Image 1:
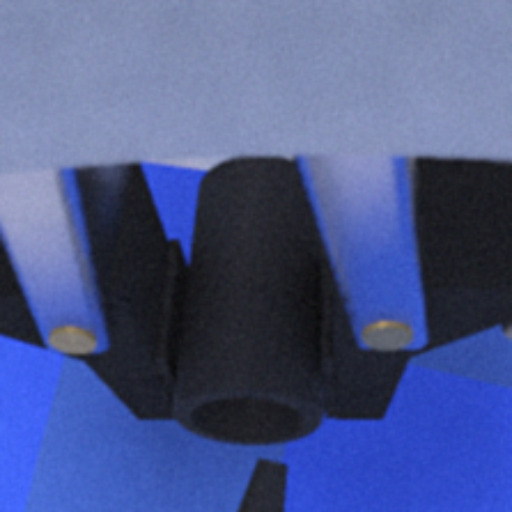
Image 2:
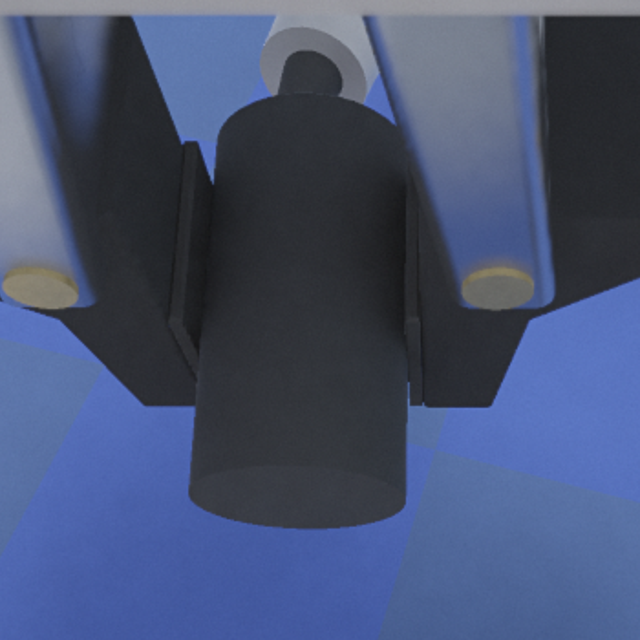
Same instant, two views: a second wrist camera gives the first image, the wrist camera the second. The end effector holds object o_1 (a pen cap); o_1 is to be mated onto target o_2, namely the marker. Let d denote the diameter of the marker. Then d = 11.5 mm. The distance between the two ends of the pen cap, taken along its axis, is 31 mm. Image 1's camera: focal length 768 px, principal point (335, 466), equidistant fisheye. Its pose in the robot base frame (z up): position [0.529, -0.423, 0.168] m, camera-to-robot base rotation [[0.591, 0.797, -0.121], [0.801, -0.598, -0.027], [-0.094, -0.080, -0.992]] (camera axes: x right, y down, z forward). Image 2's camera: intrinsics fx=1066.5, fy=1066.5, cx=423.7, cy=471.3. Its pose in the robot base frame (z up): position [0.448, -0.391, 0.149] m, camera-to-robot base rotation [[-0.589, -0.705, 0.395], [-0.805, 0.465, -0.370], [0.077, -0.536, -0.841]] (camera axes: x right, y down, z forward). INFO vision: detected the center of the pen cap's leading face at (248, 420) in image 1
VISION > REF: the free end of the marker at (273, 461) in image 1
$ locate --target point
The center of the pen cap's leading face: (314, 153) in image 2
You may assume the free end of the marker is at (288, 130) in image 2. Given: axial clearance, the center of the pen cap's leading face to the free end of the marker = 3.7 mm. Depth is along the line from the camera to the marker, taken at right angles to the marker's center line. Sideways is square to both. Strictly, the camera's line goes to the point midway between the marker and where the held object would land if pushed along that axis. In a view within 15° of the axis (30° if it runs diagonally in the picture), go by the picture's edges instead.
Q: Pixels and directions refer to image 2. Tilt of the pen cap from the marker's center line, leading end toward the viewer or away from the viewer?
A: toward
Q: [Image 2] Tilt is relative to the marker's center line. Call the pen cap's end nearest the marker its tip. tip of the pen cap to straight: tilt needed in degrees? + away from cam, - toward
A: +9°
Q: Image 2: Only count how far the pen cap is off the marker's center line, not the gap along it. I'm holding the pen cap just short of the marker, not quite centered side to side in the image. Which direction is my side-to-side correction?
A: Leftward.
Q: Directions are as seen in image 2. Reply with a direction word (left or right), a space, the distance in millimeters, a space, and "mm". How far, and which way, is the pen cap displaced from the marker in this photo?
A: right 2.8 mm
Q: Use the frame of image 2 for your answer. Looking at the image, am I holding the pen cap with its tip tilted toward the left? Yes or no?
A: Yes
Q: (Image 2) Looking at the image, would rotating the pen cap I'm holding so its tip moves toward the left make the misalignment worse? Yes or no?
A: Yes
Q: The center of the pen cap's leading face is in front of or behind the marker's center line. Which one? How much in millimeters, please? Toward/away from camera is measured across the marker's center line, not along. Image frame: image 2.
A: 2.6 mm in front
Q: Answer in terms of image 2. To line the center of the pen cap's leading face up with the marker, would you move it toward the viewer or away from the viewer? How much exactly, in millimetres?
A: 2.6 mm away
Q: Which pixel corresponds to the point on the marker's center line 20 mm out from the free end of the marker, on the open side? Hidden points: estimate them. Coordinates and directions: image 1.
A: (314, 291)
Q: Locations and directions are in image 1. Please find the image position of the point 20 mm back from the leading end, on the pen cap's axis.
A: (256, 267)
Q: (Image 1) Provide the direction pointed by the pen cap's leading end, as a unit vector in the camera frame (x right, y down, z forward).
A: [-0.01, 0.95, -0.32]
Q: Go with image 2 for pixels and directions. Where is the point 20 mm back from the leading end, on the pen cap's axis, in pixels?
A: (304, 366)
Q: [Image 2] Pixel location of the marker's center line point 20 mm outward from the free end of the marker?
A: (212, 292)
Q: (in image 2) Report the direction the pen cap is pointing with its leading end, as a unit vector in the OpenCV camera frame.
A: [0.01, -0.95, 0.32]
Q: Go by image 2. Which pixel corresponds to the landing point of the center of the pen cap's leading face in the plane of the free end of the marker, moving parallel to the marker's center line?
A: (326, 125)
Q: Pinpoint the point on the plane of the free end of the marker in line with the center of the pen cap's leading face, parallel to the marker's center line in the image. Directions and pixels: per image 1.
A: (240, 453)
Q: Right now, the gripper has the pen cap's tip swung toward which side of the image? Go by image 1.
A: Right
